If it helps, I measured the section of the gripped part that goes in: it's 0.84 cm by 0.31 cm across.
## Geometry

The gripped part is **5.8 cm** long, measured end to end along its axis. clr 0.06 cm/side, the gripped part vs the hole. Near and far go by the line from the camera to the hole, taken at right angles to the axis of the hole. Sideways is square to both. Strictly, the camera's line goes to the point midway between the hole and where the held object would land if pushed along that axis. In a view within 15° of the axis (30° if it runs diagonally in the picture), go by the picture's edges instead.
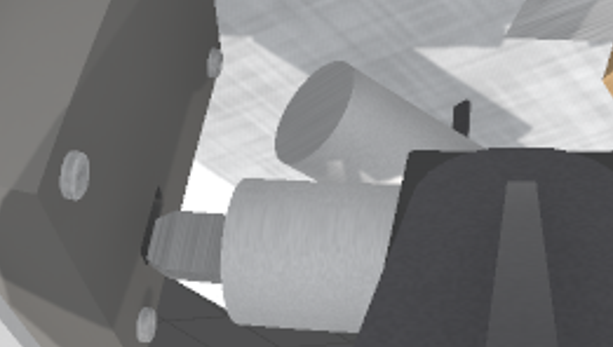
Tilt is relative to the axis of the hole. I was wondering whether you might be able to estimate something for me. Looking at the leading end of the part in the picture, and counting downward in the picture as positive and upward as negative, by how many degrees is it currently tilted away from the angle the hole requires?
+4°
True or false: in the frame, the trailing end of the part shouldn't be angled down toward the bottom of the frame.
False
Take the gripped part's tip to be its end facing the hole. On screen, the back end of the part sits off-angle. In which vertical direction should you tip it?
Down
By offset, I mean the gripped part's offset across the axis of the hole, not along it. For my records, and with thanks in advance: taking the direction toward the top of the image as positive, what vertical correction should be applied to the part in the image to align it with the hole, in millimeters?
+2.1 mm
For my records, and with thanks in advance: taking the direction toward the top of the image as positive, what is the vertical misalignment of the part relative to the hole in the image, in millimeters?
-2.1 mm
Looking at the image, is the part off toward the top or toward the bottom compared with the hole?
It's off toward the bottom of the image.
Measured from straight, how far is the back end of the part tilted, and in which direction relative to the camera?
8°, toward the camera
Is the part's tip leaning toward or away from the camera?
It's leaning away from the camera.
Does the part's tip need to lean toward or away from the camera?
It needs to lean toward the camera.
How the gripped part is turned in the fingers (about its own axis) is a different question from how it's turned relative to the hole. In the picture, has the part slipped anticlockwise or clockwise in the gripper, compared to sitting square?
anticlockwise
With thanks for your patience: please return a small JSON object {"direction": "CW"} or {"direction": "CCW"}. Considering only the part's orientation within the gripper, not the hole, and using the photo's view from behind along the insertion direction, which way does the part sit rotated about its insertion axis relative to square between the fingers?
{"direction": "CCW"}
